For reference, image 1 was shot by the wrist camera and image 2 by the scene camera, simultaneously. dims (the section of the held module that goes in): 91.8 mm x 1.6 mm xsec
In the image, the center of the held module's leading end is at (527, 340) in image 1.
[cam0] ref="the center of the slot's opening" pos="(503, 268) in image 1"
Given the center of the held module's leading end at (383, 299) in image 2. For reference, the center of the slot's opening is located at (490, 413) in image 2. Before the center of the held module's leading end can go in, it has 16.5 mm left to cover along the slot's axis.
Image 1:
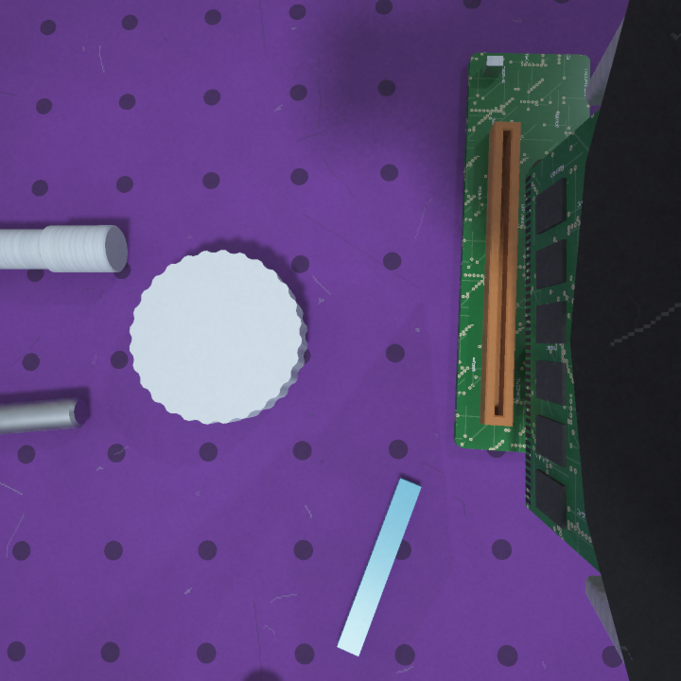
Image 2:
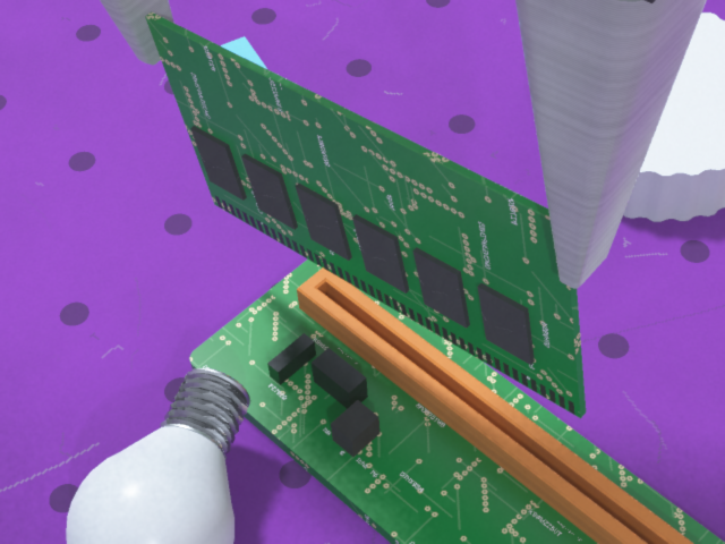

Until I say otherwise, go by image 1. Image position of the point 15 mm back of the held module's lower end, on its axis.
(551, 340)

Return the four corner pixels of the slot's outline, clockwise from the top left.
(503, 133), (511, 133), (503, 411), (495, 410)

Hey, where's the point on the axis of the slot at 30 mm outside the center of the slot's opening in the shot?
(536, 238)

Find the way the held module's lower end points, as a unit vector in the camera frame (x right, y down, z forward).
[0.00, 0.00, 1.00]

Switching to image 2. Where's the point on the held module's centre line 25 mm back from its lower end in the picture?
(361, 211)

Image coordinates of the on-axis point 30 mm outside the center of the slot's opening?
(494, 320)

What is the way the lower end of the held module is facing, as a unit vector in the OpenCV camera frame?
[0.16, 0.63, 0.76]

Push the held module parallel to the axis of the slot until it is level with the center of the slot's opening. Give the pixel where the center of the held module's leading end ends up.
(386, 350)

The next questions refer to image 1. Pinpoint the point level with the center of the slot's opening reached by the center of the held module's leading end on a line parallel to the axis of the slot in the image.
(510, 346)

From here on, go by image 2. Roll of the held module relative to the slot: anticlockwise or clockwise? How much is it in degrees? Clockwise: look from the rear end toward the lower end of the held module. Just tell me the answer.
Anticlockwise, 4°

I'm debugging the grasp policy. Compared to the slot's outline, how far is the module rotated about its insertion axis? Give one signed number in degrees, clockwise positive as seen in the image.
-4°

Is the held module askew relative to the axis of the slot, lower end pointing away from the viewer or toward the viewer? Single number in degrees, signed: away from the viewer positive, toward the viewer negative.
-2

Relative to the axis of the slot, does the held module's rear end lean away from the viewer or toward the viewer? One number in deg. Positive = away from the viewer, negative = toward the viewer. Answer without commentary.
2

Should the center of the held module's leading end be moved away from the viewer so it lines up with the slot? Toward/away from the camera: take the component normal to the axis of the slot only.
No

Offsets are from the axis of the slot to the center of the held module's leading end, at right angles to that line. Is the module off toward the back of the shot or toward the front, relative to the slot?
Toward the back

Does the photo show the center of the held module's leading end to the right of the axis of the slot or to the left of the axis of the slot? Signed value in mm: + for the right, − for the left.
-20.0

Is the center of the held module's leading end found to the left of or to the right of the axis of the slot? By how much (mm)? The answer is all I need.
Left, 20.0 mm

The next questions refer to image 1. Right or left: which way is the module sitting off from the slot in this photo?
right

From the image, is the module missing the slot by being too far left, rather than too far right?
No
